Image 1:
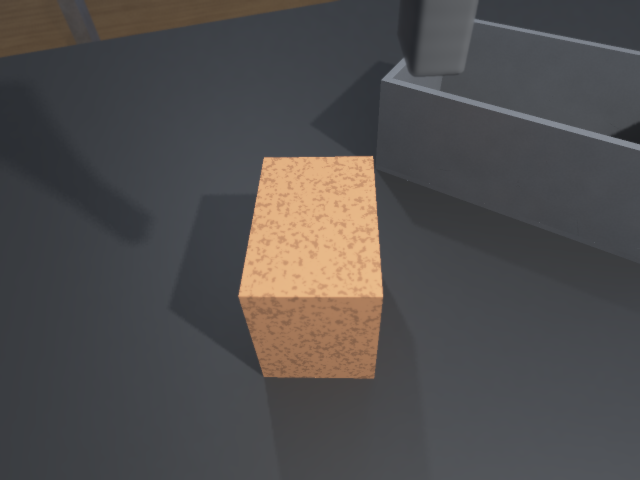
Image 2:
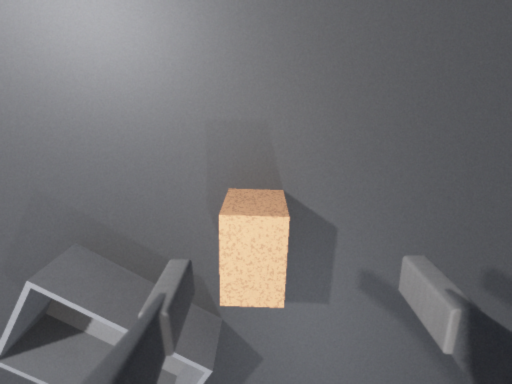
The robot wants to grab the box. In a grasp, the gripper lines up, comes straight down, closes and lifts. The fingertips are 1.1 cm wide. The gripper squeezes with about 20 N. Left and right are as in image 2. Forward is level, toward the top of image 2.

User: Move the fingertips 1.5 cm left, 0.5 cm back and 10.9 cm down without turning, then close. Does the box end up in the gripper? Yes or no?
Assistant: No
